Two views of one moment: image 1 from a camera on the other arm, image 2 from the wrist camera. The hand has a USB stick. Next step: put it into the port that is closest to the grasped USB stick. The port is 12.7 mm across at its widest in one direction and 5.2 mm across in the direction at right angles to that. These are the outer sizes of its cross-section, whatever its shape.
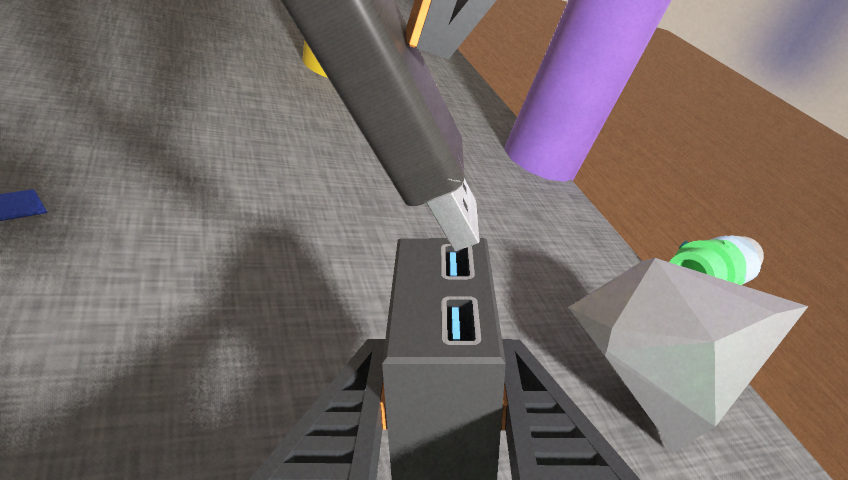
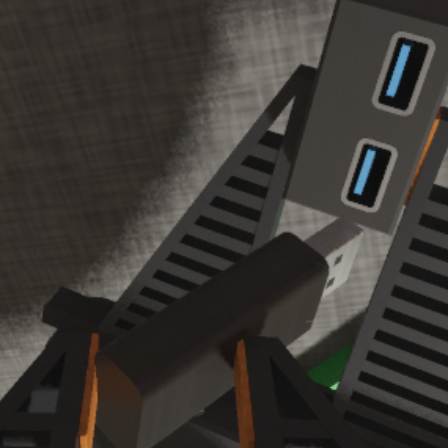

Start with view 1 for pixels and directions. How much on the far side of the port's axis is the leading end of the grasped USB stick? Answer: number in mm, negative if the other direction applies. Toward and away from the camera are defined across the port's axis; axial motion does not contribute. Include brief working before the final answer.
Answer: View 1: tip at [466, 225], port at [460, 319]
View 2: tip at [345, 248], port at [368, 176]
Let g be the gap along the axis, d the offset away from view 1's camera, and s the offset to the right in view 1
s ≈ 0.7 mm
In view 1 it looks 15.8 mm out along the axis: 0.78 g + 0.63 d = 15.8
In view 2 it looks 12.4 mm out along the axis: 0.49 g - 0.87 d + 0.01 s = 12.4
Solving: g = 21.8 mm, d = -1.9 mm
=> -1.9
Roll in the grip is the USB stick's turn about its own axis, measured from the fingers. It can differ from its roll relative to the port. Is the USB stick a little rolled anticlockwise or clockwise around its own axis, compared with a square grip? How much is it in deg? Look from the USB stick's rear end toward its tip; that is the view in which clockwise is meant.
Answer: clockwise, 8°
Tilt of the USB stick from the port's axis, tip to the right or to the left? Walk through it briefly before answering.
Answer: Tip at [466, 225]
30 mm back along its center line: [381, 70]
If it were straight, that would be at [469, 42]
The difference has a component of 86.9 px to the left
At about 7.05 px/mm, that's 86.9 / 7.05 = 12.3 mm
Its rear end leans asin(12.3 / 30) = 24° that way, so its tip points to the right
=> right
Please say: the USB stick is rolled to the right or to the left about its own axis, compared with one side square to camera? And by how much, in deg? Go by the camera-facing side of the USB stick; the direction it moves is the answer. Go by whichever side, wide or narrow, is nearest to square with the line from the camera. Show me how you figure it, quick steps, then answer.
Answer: Across its tip, its midline runs from [453, 230] to [478, 221]
Square to the camera, that would run from [454, 232] to [477, 219]
So it's rolled about 15° to the left
=> left, 15°
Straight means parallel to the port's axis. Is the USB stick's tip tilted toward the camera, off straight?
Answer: No.
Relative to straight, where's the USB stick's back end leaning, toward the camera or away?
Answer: It's leaning toward the camera.
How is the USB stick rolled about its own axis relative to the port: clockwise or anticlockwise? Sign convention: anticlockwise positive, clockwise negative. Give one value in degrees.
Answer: -2
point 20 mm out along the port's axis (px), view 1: [461, 229]
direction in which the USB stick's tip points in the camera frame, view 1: [0.44, 0.71, 0.55]
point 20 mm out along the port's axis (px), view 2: [347, 231]
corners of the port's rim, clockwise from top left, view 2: [364, 142], [392, 151], [372, 208], [345, 199]
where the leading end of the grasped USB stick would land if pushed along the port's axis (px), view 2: [368, 185]
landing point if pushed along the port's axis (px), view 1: [464, 325]
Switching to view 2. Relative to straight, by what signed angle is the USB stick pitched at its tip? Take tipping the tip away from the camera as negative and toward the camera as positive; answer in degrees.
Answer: +8°
